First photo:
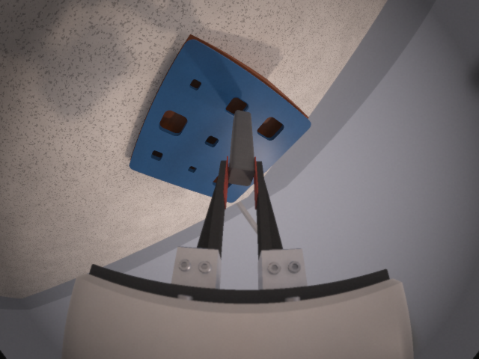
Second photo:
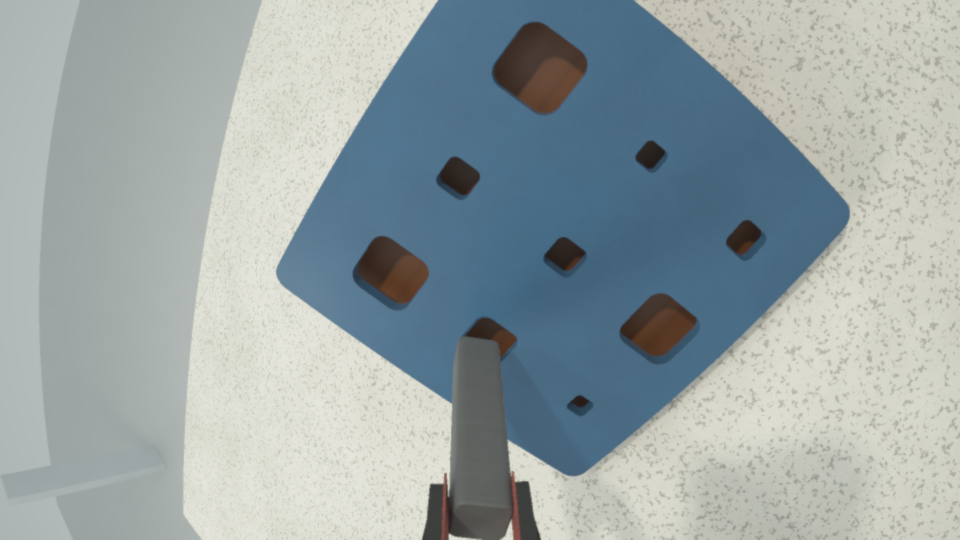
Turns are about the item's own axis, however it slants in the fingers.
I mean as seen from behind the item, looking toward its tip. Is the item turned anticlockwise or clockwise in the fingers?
Clockwise
